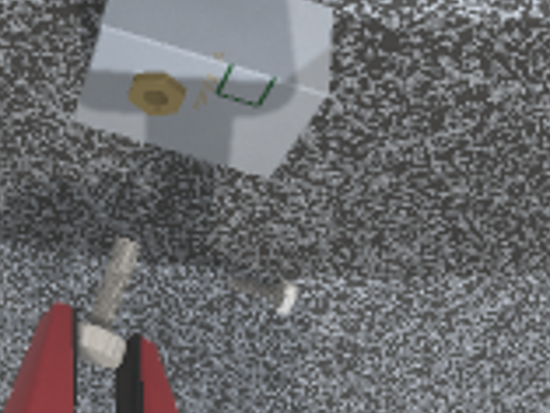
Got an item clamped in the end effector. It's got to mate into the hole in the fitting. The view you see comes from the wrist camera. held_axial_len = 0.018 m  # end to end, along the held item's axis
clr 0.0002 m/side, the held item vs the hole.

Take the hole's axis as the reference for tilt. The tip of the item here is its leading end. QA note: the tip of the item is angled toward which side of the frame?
Right

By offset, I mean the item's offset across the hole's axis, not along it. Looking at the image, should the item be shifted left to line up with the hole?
Yes

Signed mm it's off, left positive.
-1.3 mm

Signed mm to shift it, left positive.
1.3 mm

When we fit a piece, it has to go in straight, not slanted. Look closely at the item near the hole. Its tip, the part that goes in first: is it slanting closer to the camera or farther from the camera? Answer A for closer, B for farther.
A

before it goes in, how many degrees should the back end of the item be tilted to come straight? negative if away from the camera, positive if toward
+5°
